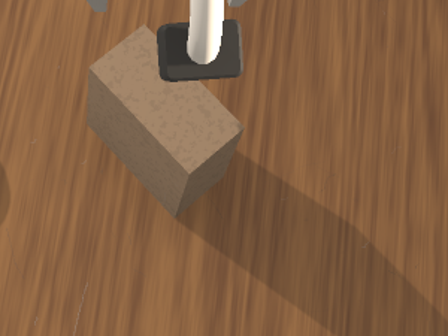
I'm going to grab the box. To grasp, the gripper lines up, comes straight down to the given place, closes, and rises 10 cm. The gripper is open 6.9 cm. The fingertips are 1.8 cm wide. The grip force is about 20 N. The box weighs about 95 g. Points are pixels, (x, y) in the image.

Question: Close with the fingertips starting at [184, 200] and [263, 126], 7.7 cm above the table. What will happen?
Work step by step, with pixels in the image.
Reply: Way in: clear.
The fingers overlap it by 1.7 cm from their tips.
Width at the pads: 4.4 cm
Once gripped, the pads press on it head-on.
Weight: about 95 g
Center of mass: [159, 125], 4.4 cm horizontally from the middle of where it's gripped
The pads can hold that.
Answer: It's held firmly, and lifts cleanly.
